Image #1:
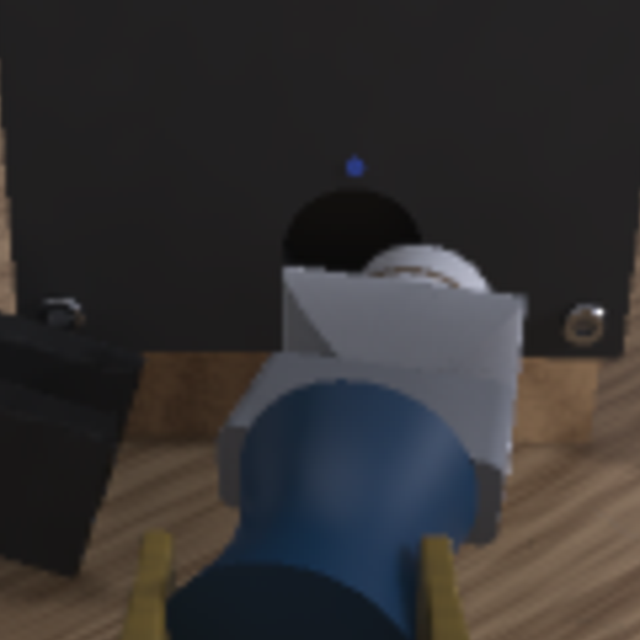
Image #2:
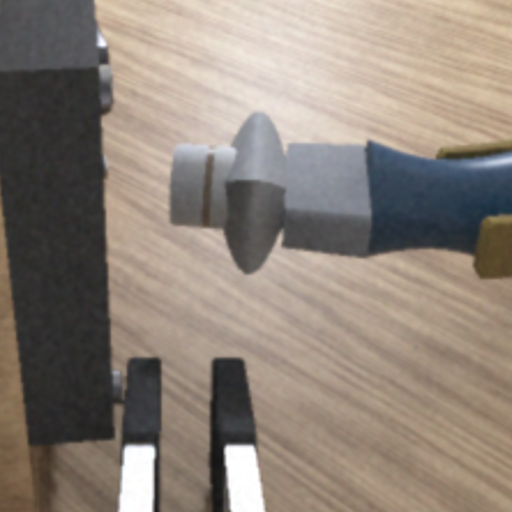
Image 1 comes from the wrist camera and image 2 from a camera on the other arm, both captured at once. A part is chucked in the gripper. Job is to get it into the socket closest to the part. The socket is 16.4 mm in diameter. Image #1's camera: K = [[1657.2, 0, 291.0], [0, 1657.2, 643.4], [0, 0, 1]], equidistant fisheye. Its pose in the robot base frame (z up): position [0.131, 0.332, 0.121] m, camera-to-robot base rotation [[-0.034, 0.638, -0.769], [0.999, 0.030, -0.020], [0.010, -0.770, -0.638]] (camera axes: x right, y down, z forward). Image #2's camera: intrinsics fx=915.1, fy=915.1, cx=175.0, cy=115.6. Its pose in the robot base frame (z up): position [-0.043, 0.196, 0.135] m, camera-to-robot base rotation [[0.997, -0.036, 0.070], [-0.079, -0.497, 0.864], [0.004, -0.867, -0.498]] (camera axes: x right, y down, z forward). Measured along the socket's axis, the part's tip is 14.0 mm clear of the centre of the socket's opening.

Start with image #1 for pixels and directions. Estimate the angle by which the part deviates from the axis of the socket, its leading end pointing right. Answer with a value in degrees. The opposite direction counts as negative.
13.0
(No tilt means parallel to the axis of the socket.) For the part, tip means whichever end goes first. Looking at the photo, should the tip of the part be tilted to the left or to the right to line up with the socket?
To the left.
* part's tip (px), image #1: [424, 306]
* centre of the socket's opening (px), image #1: [352, 251]
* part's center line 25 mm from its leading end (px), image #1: [381, 422]
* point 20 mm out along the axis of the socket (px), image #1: [356, 333]
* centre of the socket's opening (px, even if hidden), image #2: [103, 212]
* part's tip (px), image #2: [174, 184]
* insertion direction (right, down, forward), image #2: [-0.99, 0.05, -0.09]
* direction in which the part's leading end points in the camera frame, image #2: [-0.99, -0.07, 0.11]
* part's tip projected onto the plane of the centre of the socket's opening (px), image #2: [101, 188]
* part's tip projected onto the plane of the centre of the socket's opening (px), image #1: [417, 251]
